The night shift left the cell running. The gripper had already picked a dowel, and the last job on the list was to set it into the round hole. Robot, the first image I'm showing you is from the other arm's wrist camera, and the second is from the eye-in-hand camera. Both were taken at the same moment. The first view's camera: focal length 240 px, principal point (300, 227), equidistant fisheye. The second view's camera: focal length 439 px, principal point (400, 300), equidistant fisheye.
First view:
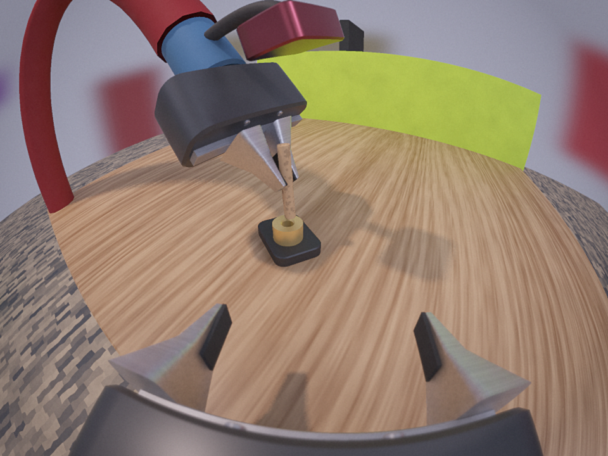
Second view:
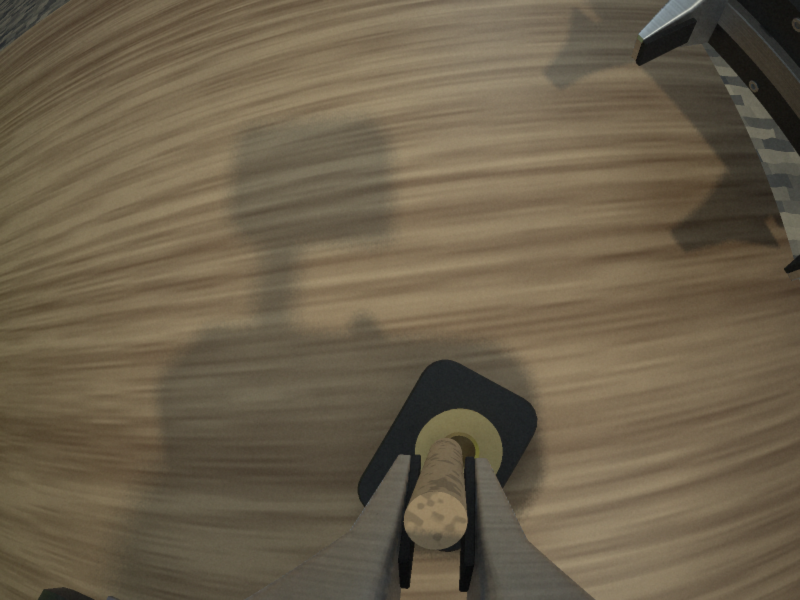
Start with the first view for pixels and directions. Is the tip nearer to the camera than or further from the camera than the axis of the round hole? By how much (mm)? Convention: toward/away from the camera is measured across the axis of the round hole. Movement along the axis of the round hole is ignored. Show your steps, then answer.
Tip at (290, 216), round hole at (287, 222)
Gap along the axis ≈ 4.6 mm
Pushed straight in, it lands at (290, 220)
Its miss has a component of 1.8 px further from the camera
Scale that way ≈ 0.67 px/mm
Offset = 1.8 / 0.67 = 2.7 mm
So: Further, 2.7 mm
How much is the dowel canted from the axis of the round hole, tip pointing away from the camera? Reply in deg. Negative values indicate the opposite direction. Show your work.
If it were straight, the dowel would be seen about 57° from end-on
It's seen about 58° from end-on
Its rear end leans 58 - 57 = 1° further from the camera, so its tip points nearer to the camera
So: -1
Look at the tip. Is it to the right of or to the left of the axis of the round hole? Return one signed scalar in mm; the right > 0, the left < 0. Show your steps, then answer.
Tip at (290, 216), round hole at (287, 222)
Gap along the axis ≈ 4.6 mm
Pushed straight in, it lands at (290, 220)
Its miss has a component of 2.8 px to the right
Scale that way ≈ 1.19 px/mm
Offset = 2.8 / 1.19 = 2.4 mm
So: 2.4
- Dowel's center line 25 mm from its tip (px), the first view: (287, 189)
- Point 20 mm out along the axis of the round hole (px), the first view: (286, 201)
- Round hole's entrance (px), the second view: (458, 452)
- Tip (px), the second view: (445, 453)
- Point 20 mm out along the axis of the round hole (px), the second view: (456, 461)
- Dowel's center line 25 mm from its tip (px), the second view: (442, 472)
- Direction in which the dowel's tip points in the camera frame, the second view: [0.12, 0.18, 0.98]
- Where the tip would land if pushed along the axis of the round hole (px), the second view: (446, 452)
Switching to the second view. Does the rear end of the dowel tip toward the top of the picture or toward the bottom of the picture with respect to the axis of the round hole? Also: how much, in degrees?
Down, 3 deg
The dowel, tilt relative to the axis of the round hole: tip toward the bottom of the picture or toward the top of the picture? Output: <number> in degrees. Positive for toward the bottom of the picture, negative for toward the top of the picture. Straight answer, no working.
-3
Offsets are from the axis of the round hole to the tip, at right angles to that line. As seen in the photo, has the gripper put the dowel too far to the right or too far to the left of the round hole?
It has put it too far to the left.
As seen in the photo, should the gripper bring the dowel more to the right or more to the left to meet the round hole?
It should bring it more to the right.
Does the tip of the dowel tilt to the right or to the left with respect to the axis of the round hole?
Left
